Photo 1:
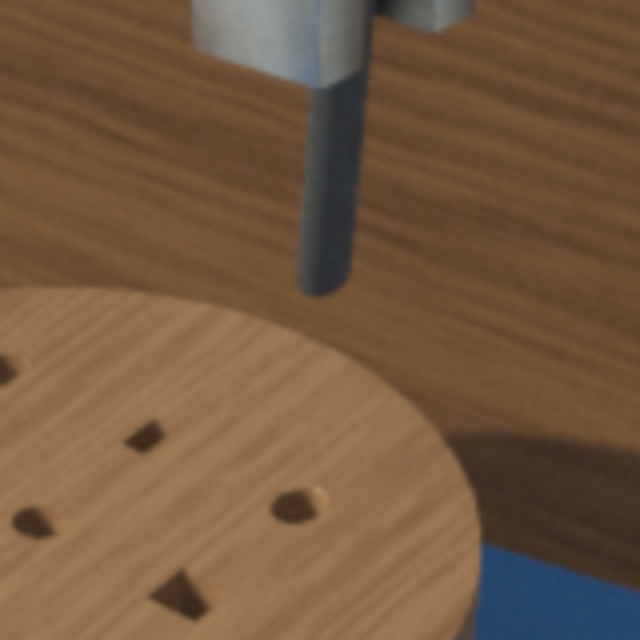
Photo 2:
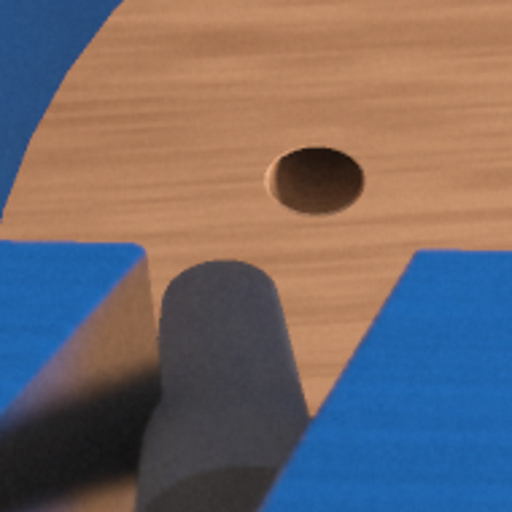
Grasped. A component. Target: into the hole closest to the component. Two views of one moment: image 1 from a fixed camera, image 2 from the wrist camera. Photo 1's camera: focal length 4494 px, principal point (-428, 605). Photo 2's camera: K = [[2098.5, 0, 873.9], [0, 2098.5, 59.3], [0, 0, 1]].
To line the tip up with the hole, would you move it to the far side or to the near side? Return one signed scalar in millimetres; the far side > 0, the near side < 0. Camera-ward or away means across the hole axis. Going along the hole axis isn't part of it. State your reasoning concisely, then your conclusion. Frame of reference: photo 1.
Photo 1: tip at (323, 275), hole at (298, 504)
Photo 2: tip at (220, 301), hole at (315, 181)
Let g be the gap along the axis, d the offset away from photo 1's camera, and s the offset to the right in photo 1
s ≈ 1.5 mm
In photo 1 it looks 29.3 mm out along the axis: 0.79 g + 0.61 d = 29.3
In photo 2 it looks 10.8 mm out along the axis: 0.32 g + 0.89 d - 0.33 s = 10.8
Solving: g = 37.8 mm, d = -0.9 mm
So: 0.9
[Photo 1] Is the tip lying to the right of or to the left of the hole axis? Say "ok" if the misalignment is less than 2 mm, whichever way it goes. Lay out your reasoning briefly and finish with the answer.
Tip at (323, 275), hole at (298, 504)
Gap along the axis ≈ 37.6 mm
Pushed straight in, it lands at (309, 509)
Its miss has a component of 11.2 px right
Scale that way ≈ 7.66 px/mm
Offset = 11.2 / 7.66 = 1.5 mm
So: ok
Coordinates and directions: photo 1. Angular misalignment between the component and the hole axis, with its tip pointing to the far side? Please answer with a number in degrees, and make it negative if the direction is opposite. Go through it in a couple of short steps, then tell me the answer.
Tip at (323, 275)
30 mm back along its center line: (336, 121)
If it were straight, that would be at (335, 73)
The difference has a component of 38.5 px to the near side
At about 4.43 px/mm, that's 38.5 / 4.43 = 8.7 mm
Its rear end leans asin(8.7 / 30) = 17° that way, so its tip points to the far side
So: 17
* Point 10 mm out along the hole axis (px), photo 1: (302, 444)
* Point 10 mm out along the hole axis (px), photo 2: (294, 213)
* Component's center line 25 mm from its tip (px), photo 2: (223, 357)
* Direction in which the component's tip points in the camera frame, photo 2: [-0.30, -0.03, 0.95]
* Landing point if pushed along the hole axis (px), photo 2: (312, 163)
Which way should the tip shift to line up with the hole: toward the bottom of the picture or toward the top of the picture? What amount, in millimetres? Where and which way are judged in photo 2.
1.7 mm down
